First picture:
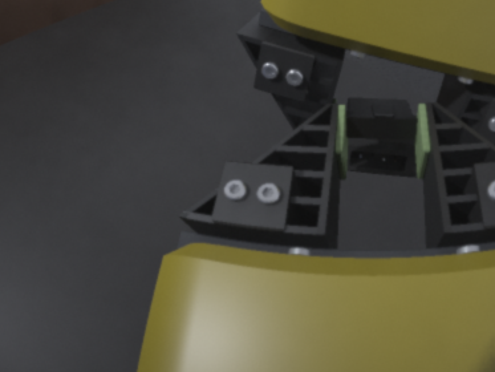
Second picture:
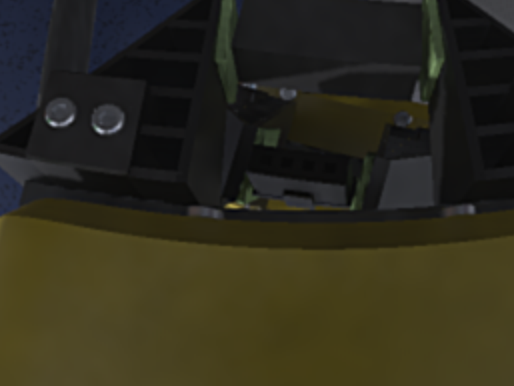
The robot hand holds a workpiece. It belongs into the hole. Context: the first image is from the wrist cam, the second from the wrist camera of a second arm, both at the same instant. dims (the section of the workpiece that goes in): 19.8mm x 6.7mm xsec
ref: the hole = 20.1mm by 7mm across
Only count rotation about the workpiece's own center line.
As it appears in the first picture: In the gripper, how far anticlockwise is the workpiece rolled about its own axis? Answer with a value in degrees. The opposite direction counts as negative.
-6
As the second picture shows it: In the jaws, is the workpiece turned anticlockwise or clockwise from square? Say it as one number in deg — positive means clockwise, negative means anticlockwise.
-6
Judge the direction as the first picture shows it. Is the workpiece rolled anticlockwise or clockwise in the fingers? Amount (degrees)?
clockwise, 6 degrees
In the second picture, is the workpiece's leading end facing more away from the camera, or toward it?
toward
